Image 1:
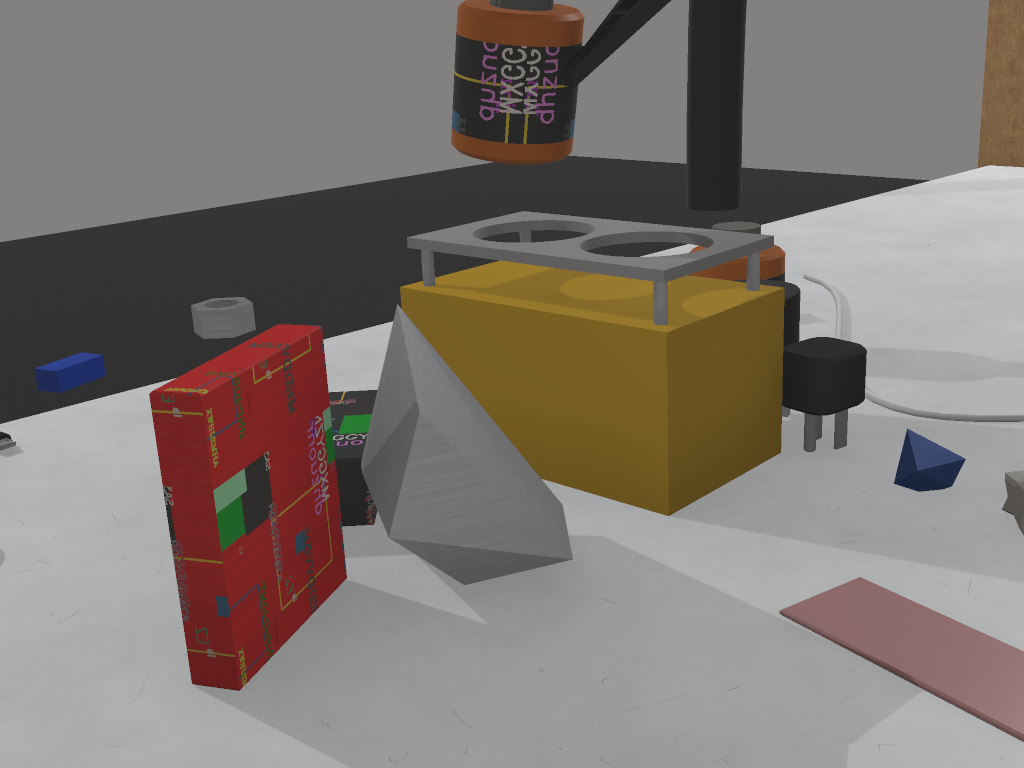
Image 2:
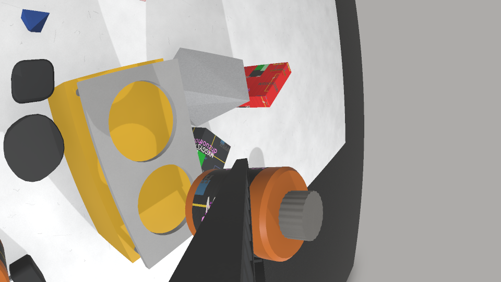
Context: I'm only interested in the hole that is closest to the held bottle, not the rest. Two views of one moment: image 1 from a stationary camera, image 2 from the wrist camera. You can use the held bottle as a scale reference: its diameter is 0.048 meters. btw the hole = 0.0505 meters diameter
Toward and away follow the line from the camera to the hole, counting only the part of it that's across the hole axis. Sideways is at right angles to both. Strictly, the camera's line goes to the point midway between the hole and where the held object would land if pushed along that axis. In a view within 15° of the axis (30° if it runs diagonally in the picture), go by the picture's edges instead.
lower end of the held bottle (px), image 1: (511, 150)
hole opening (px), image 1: (533, 230)
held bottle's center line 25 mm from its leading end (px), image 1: (515, 86)
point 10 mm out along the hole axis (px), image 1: (532, 206)
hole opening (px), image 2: (169, 200)
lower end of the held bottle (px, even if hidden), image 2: (213, 207)
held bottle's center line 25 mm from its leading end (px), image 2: (244, 210)
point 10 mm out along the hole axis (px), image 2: (178, 204)
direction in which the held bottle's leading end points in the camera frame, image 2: [-0.78, 0.09, 0.61]
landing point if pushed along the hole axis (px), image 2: (179, 195)
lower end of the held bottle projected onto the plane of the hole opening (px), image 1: (515, 234)
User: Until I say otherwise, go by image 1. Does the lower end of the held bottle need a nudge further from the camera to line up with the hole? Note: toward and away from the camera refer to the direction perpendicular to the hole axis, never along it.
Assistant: yes
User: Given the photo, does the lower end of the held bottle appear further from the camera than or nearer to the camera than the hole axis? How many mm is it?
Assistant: 6.1 mm nearer
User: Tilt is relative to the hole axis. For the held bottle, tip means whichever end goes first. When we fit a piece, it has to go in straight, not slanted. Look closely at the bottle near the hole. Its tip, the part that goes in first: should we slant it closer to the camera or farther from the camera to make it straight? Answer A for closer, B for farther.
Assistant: A
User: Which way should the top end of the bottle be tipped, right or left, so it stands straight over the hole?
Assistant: It should be tipped left.
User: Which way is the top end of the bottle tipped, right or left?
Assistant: It's tipped right.
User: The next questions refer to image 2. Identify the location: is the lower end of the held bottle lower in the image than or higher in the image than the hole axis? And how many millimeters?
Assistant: 5.8 mm higher
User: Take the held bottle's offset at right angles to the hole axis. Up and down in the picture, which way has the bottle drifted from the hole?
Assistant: Up
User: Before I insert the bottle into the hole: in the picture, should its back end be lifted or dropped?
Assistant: Dropped
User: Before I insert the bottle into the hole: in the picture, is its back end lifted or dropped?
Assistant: Lifted
